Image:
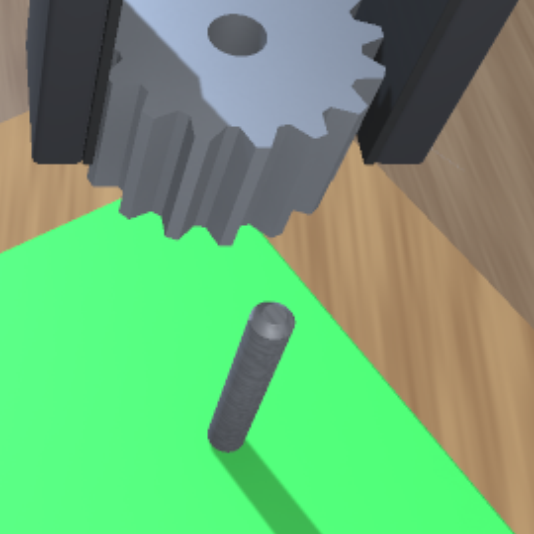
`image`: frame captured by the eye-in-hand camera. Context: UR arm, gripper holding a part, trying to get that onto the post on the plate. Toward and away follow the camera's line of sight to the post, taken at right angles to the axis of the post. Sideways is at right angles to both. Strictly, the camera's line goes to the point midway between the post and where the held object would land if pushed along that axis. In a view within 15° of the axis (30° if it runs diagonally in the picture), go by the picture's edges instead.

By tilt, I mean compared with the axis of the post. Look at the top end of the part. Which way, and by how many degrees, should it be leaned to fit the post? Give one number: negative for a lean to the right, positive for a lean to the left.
+3°
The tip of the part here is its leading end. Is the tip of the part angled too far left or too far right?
Too far left
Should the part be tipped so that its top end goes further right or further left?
left
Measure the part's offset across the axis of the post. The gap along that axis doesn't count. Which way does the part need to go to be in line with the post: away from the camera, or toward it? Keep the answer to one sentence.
It needs to go toward the camera.
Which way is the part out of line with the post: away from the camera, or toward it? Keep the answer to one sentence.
It is out of line away from the camera.
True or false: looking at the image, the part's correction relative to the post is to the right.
True
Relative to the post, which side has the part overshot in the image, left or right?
Left
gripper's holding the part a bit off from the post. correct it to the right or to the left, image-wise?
to the right
